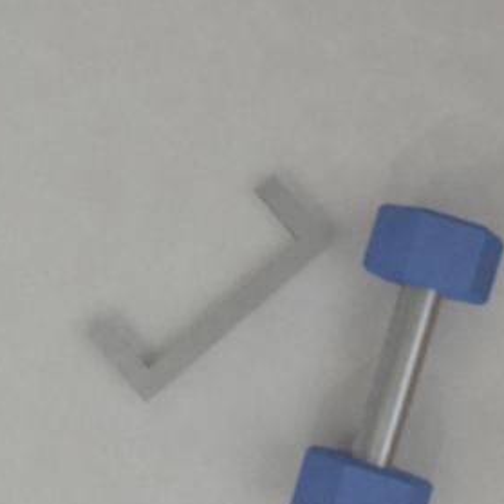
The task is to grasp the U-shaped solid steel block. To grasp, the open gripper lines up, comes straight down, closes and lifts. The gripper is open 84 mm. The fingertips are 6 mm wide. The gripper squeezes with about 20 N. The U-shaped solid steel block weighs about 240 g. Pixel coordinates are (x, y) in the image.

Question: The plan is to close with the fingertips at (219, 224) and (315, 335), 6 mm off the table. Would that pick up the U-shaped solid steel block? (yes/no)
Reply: yes
